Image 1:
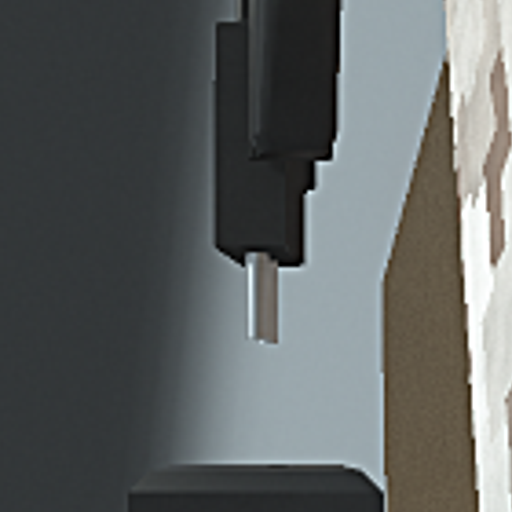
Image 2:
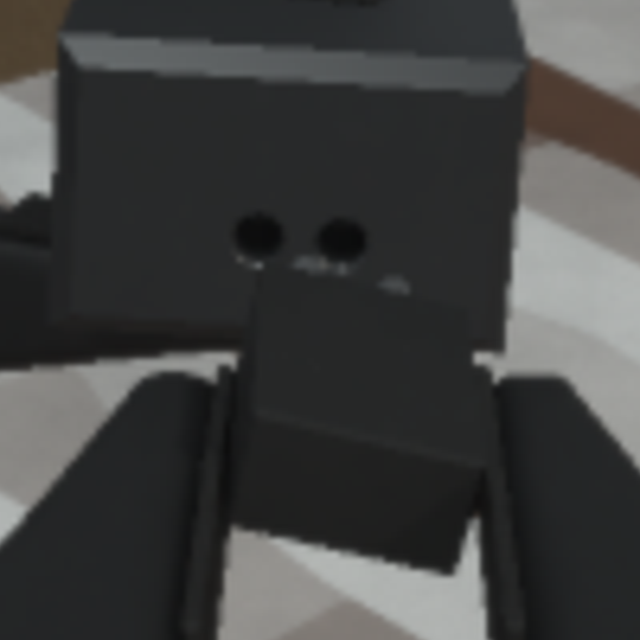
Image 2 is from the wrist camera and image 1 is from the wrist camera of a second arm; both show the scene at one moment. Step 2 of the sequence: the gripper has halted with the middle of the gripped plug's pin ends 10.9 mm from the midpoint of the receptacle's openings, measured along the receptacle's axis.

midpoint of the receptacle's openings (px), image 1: [283, 466]
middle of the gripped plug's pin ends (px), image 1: [262, 341]
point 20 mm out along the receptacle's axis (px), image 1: [283, 232]
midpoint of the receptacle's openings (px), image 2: [299, 242]
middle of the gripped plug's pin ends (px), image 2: [349, 284]
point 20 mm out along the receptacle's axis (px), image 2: [290, 374]
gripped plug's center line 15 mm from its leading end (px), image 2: [352, 392]
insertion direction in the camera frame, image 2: [-0.01, -0.28, 0.96]
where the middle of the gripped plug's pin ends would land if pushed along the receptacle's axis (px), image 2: [350, 218]
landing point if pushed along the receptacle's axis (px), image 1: [262, 466]

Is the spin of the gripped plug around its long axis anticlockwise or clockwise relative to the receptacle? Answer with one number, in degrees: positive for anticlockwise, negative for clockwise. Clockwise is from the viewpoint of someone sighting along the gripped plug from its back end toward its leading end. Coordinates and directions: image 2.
-11

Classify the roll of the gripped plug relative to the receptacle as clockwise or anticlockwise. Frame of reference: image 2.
clockwise

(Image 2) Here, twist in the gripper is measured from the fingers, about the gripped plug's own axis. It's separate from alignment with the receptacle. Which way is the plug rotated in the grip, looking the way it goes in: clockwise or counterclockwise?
clockwise

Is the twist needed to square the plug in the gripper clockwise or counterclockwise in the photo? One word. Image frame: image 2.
counterclockwise

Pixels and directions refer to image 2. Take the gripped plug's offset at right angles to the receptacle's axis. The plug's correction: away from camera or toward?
Away from the camera.

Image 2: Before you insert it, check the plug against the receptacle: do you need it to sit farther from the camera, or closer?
Farther

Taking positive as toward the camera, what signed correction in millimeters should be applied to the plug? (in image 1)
+3.0 mm

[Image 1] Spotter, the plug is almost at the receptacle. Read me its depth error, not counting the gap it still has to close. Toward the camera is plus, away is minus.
-3.0 mm
